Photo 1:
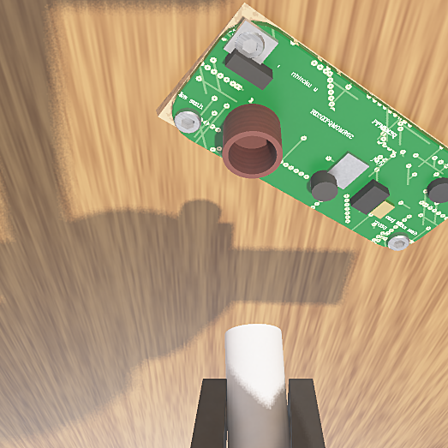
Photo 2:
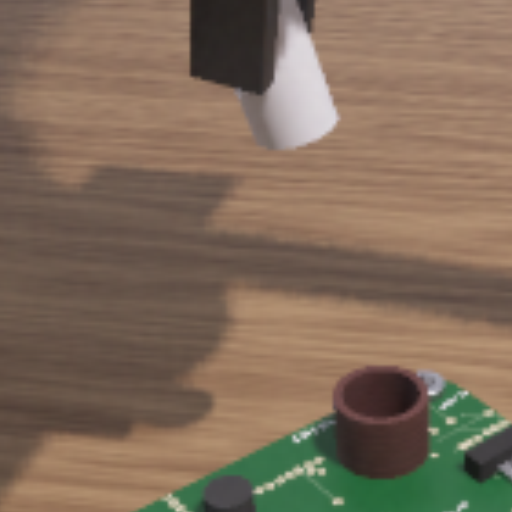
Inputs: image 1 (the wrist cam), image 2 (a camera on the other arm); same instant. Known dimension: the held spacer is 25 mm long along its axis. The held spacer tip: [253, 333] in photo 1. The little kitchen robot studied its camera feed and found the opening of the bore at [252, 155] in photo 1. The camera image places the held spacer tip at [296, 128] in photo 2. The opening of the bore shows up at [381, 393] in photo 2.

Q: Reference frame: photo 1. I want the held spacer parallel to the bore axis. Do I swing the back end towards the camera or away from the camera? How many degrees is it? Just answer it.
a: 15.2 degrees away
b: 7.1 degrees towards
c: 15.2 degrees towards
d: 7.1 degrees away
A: c
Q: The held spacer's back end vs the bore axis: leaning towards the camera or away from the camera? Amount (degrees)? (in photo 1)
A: Away, 15.2 degrees
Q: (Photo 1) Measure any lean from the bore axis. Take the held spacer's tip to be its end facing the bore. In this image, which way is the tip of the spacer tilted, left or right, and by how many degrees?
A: Left, 2.0 degrees
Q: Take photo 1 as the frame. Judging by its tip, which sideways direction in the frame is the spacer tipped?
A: Left
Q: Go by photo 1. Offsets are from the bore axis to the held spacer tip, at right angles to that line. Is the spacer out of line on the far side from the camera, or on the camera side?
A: On the far side from the camera, 10.3 mm.
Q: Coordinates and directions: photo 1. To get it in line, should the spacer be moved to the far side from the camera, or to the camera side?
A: To the camera side, 10.3 mm.
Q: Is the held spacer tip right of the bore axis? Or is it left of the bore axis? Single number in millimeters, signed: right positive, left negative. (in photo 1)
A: -0.6
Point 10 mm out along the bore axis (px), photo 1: [253, 183]
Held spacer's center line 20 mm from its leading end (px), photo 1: [258, 440]
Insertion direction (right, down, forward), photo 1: [-0.02, -0.70, 0.71]
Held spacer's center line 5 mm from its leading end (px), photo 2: [283, 94]
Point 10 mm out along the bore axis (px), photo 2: [379, 340]
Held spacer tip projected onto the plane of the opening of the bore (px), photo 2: [315, 382]
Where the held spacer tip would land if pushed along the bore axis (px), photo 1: [250, 188]
